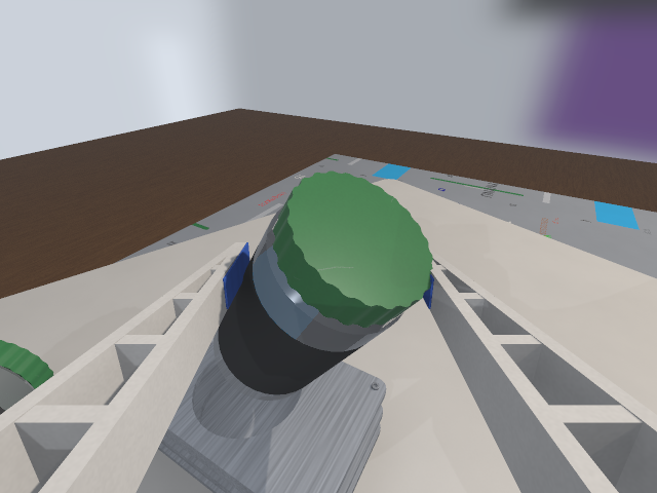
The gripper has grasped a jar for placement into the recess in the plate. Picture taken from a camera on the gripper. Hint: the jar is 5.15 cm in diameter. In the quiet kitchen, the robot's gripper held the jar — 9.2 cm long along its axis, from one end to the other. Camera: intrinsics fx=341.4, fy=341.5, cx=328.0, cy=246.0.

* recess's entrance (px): (248, 384)
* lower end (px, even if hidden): (267, 344)
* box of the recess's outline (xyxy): [192, 343, 302, 438]
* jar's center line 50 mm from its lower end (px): (308, 297)
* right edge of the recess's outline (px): (301, 371)
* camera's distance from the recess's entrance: 18.7 cm
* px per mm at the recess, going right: 2.1
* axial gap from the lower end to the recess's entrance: 20.3 mm
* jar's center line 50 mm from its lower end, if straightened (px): (256, 258)
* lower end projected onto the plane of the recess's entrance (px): (271, 372)
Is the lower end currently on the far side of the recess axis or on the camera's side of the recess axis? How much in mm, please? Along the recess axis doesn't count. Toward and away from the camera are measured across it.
far side, 4.1 mm
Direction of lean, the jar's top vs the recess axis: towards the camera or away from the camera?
towards
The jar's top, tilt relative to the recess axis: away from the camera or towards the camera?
towards
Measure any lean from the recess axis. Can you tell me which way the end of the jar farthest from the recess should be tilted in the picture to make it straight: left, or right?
Left
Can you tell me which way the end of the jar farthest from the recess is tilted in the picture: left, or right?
Right
